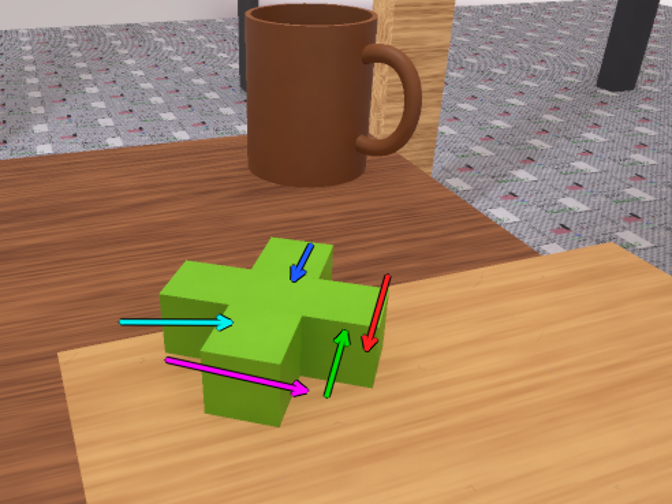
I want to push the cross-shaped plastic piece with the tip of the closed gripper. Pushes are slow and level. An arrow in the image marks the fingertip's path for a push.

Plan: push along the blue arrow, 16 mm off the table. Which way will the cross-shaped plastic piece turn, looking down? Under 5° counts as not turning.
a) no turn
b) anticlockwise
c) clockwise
a
